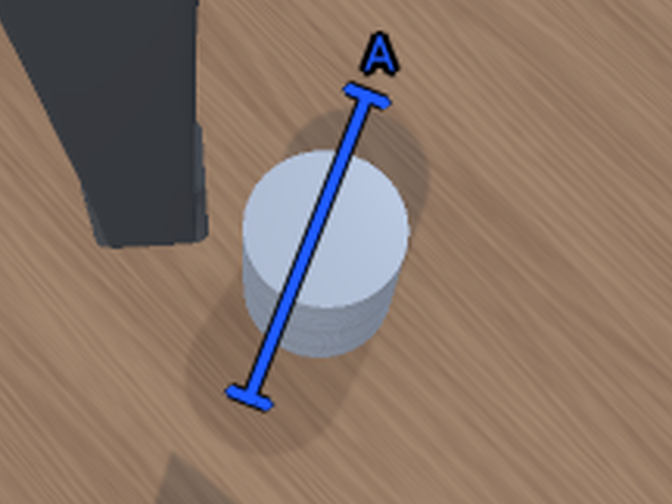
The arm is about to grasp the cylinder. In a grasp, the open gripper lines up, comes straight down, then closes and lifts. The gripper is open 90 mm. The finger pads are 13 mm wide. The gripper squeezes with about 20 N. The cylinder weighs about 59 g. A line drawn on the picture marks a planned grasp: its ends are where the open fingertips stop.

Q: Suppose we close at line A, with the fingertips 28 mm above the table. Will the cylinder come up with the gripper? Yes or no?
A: Yes
